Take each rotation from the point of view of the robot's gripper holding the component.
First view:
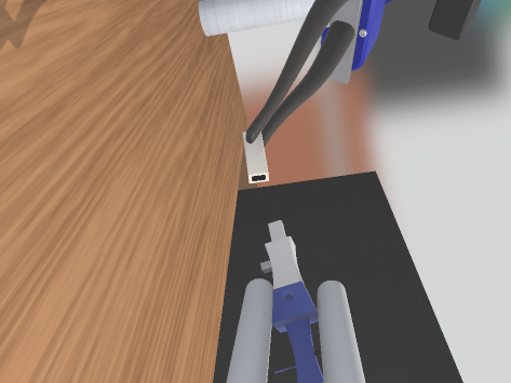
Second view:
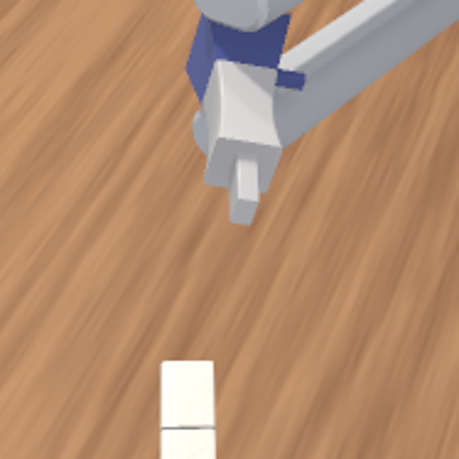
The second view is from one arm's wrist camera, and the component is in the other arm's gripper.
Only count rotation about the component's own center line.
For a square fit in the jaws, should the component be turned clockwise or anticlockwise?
clockwise
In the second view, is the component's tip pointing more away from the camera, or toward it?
toward
